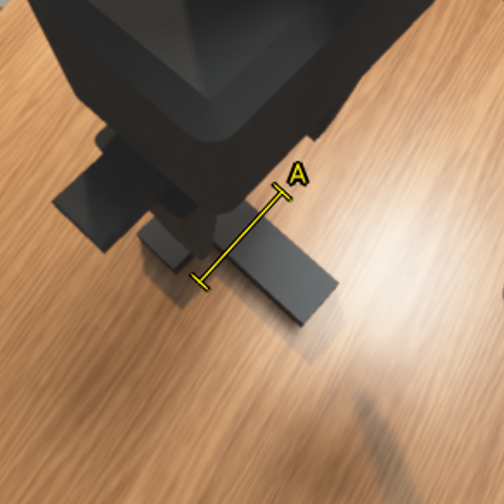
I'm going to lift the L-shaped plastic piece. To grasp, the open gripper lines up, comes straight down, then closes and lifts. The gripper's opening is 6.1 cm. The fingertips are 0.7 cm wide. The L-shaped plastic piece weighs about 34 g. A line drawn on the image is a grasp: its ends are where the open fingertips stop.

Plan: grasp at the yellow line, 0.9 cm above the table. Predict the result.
It's held firmly, and lifts cleanly.
